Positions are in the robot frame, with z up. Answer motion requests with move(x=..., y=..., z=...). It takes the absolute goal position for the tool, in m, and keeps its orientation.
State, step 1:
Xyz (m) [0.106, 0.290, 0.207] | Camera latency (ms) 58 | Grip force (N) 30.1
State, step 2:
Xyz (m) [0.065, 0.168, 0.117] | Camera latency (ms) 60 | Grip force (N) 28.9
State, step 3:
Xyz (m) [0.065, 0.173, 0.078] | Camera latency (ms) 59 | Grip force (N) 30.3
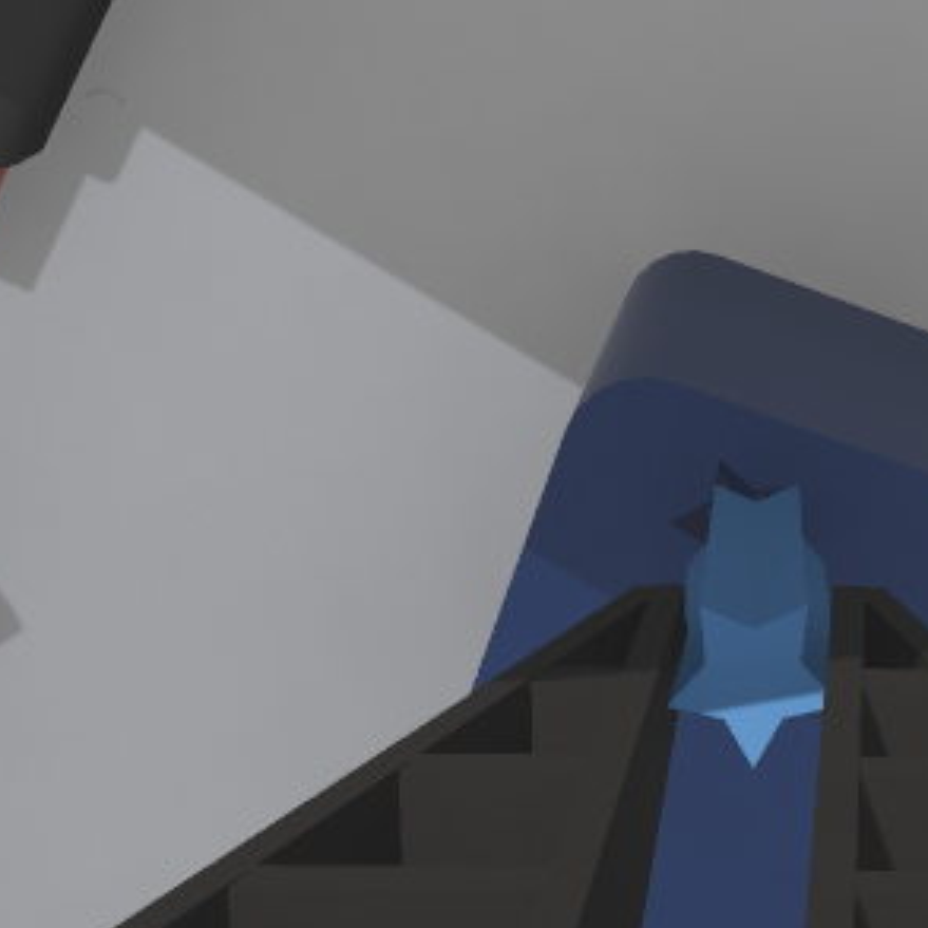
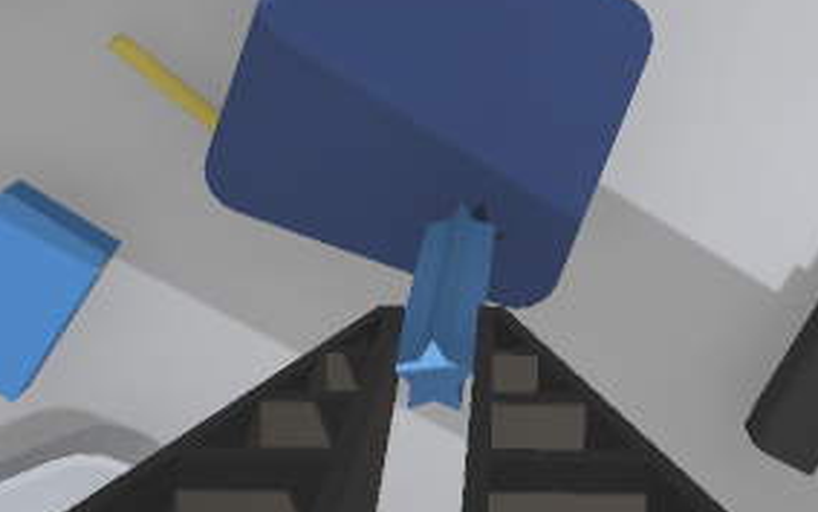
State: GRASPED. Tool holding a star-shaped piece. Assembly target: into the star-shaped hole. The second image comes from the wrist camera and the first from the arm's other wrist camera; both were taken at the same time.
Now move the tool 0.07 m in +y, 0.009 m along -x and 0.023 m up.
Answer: move(x=0.056, y=0.243, z=0.101)

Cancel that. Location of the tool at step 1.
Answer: [0.106, 0.290, 0.207]

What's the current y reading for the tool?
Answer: 0.173
